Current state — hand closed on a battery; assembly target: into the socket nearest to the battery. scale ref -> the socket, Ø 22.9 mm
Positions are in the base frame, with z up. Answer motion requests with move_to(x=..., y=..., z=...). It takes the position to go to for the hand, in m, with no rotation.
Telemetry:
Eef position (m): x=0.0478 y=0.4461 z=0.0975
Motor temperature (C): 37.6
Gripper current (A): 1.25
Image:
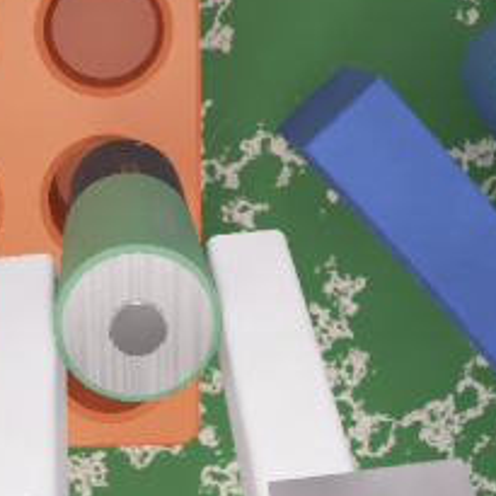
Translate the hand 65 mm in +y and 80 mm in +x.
move_to(x=0.1278, y=0.5111, z=0.0975)
